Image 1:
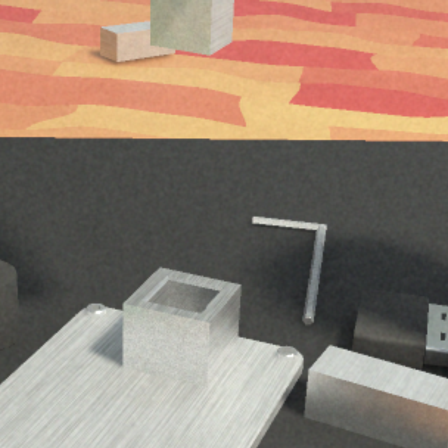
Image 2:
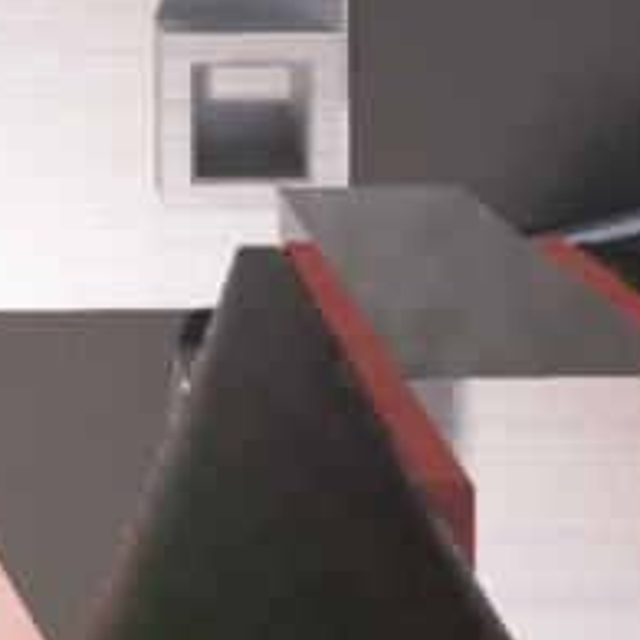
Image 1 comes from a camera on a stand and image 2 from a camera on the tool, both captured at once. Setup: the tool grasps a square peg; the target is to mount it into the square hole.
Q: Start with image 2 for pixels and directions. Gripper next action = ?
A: It's lined up and straight, so push it straight in.
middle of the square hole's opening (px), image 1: (183, 293)
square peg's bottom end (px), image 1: (191, 43)
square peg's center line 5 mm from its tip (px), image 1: (192, 24)
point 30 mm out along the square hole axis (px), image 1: (186, 201)
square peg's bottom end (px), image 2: (367, 277)
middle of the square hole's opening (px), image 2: (252, 123)
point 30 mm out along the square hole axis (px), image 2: (285, 166)
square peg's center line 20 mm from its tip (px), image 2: (428, 360)
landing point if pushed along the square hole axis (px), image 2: (251, 123)
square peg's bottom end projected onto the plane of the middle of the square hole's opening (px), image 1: (183, 293)
